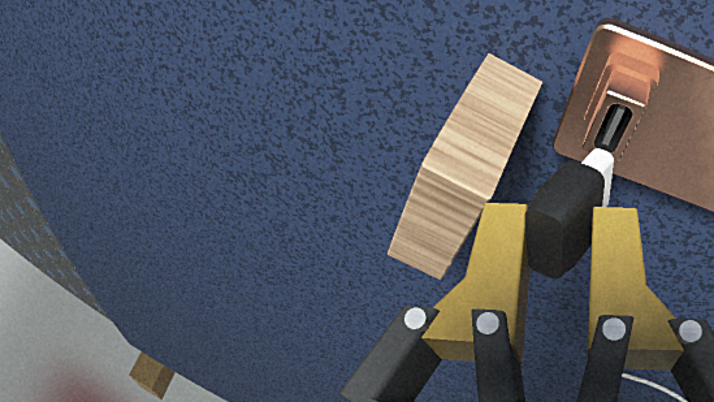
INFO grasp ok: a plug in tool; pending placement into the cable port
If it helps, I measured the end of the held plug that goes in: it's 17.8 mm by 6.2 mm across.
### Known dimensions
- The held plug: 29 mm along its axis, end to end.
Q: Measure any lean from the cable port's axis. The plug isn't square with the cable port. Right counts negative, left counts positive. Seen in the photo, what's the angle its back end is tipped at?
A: 17°

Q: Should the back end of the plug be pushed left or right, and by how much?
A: Right, 17°

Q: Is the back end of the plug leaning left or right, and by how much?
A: Left, 17°

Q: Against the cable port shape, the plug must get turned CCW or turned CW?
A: CW

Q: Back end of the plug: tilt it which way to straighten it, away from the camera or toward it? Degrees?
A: Away from the camera, 6°

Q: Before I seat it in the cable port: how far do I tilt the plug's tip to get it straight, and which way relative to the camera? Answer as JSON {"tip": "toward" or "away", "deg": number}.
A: {"tip": "toward", "deg": 6}

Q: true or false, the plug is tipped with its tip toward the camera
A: false
